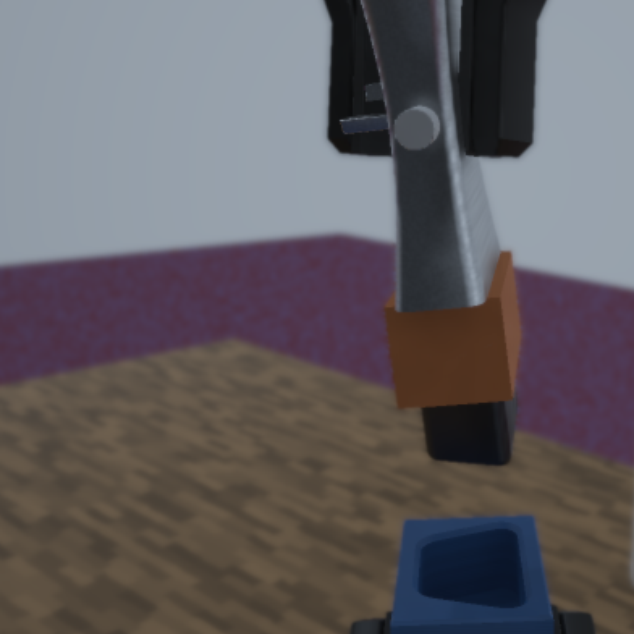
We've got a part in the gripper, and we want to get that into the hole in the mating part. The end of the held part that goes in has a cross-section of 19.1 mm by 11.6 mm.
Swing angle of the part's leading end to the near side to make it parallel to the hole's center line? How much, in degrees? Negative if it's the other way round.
3
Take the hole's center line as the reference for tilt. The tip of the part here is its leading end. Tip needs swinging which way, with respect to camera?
Toward the camera.
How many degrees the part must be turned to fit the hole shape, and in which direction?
7° counterclockwise
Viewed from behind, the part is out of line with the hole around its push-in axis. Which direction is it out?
Clockwise
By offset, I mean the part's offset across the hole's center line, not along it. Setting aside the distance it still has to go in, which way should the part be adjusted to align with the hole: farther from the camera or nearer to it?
Nearer
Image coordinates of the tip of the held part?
(474, 437)
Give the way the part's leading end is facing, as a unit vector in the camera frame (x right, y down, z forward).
[0.12, 0.98, 0.13]
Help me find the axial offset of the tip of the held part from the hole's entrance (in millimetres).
16.0 mm
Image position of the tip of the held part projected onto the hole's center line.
(467, 446)
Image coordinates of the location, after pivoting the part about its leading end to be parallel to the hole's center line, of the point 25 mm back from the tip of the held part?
(468, 256)
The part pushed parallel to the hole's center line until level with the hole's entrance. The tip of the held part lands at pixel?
(477, 550)
